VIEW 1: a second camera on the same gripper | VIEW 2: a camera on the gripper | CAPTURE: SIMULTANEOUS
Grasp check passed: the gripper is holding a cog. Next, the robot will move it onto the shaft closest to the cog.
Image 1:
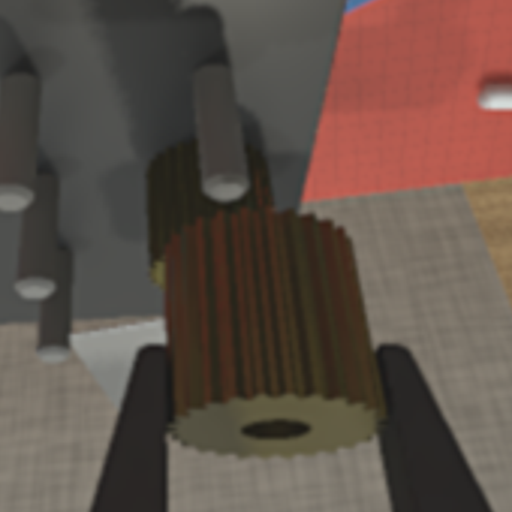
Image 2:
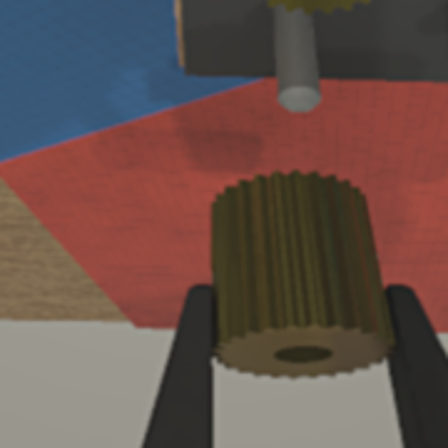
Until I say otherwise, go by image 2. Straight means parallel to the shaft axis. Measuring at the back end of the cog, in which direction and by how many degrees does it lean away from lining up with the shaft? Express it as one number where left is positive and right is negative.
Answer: -2°

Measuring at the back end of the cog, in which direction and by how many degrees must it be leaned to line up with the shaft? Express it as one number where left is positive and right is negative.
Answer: +2°

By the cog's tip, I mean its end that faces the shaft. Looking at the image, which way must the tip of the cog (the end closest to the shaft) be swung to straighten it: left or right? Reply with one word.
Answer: right

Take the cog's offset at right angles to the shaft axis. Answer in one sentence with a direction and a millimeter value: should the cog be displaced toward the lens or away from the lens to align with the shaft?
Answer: It should be displaced 9.2 mm toward the lens.

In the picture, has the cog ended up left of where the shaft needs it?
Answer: Yes

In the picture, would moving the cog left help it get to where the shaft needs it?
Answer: No
